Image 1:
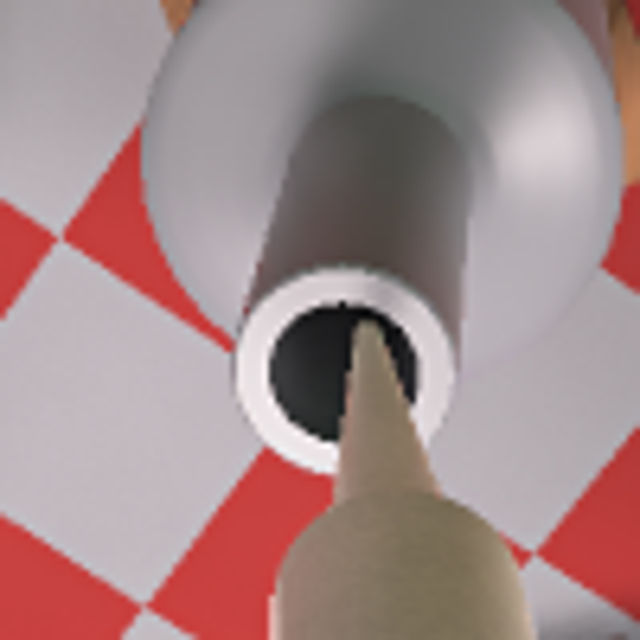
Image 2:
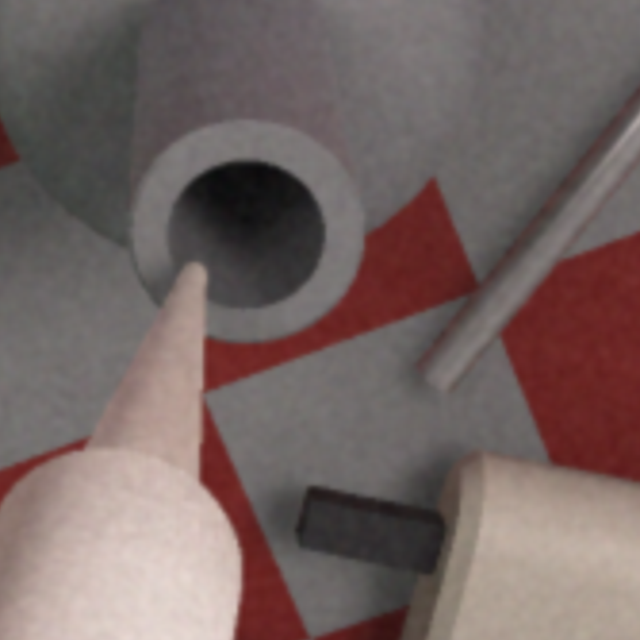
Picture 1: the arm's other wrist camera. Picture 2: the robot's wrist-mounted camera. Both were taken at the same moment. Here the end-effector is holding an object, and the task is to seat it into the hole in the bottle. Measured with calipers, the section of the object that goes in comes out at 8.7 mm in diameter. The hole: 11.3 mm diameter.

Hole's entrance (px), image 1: (344, 374)
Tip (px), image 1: (368, 333)
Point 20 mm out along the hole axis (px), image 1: (324, 484)
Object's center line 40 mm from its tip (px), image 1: (392, 554)
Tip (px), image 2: (194, 274)
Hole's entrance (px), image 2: (245, 235)
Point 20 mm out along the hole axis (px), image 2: (252, 342)
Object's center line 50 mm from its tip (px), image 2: (106, 593)
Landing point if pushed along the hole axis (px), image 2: (193, 265)
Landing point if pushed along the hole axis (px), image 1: (369, 324)
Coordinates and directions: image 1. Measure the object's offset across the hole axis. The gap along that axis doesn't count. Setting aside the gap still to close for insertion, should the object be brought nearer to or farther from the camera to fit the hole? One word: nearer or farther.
farther
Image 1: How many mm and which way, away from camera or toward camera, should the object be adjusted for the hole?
4.2 mm away from the camera.
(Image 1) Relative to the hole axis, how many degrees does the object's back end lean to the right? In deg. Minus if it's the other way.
5
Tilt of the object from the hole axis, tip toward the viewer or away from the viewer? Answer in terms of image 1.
Away
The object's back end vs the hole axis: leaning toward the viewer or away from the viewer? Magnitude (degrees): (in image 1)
Toward, 3 degrees
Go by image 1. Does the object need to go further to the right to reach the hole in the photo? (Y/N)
N
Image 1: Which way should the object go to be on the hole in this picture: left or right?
left
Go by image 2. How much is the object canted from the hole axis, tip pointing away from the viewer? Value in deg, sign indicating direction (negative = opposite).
1
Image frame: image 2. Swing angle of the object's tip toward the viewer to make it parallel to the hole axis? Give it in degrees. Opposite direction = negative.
1
